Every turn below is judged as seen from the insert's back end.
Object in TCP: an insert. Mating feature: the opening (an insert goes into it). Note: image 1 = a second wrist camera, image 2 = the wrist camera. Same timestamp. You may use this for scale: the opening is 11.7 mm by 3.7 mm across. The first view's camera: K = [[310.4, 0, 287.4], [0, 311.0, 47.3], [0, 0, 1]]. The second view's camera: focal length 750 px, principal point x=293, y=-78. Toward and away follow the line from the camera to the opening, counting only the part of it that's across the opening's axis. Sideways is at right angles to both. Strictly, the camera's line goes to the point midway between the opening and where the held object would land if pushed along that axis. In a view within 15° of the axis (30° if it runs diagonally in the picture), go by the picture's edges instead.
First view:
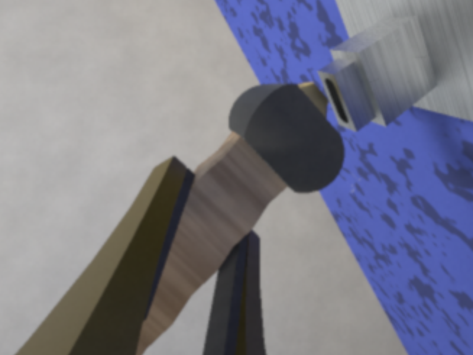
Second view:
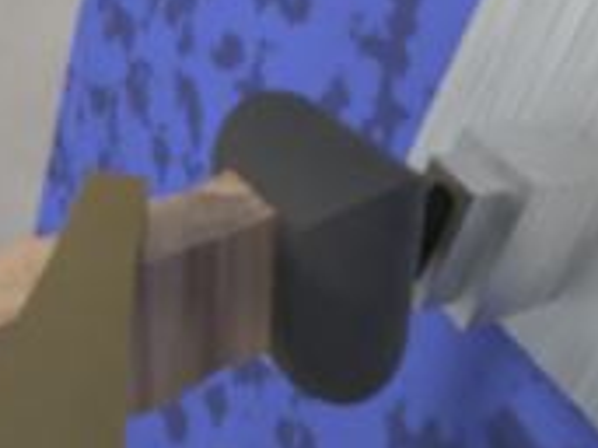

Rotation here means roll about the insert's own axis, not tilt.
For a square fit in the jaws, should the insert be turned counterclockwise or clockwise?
clockwise
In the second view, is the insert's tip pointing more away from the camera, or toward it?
away
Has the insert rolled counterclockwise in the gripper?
yes
